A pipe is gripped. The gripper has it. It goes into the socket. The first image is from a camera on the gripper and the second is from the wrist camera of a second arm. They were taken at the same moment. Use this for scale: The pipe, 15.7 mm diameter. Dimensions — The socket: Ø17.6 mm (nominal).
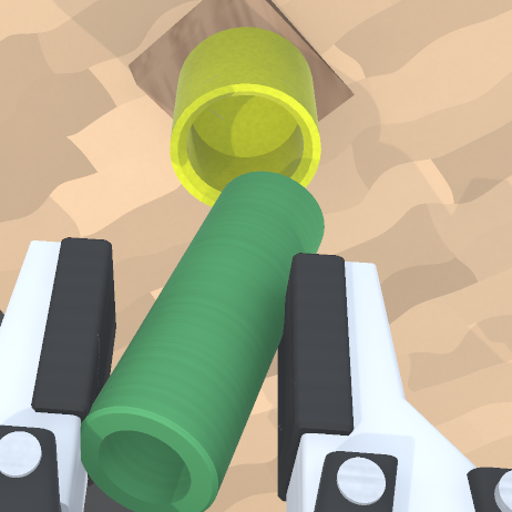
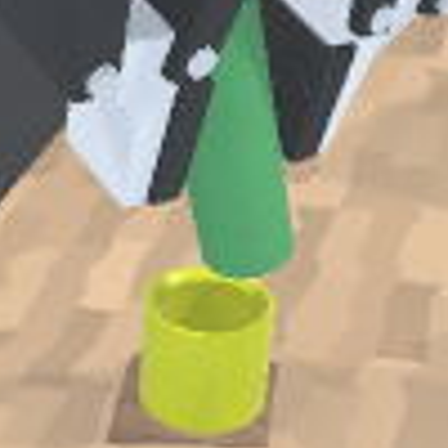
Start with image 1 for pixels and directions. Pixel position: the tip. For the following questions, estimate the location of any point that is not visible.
(269, 219)
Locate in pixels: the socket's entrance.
(244, 151)
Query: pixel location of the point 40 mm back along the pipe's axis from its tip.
(171, 413)
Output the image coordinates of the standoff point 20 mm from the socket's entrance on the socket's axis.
(244, 228)
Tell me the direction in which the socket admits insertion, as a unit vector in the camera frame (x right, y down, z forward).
[0.07, -0.54, 0.84]
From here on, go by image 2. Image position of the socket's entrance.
(209, 300)
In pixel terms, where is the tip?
(247, 246)
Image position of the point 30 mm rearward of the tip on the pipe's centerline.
(220, 98)
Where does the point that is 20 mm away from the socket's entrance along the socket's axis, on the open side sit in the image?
(218, 197)
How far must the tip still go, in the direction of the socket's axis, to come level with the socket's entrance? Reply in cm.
1.16 cm
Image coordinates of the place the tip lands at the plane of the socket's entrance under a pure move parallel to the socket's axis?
(242, 304)
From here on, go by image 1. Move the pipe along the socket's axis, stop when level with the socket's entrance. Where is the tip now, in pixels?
(268, 176)
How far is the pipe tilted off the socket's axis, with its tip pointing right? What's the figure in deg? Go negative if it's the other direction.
17
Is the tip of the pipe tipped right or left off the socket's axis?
Right
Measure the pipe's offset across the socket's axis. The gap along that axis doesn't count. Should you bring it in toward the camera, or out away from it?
In toward the camera
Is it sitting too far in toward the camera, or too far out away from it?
Too far out away from it
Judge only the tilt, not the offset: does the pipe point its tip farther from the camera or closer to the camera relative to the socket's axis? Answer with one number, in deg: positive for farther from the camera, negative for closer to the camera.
1
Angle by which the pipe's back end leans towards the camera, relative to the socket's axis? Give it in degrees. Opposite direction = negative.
1
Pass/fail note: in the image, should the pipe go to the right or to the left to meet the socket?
To the left
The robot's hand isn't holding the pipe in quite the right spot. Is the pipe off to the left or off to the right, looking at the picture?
It's off to the right.
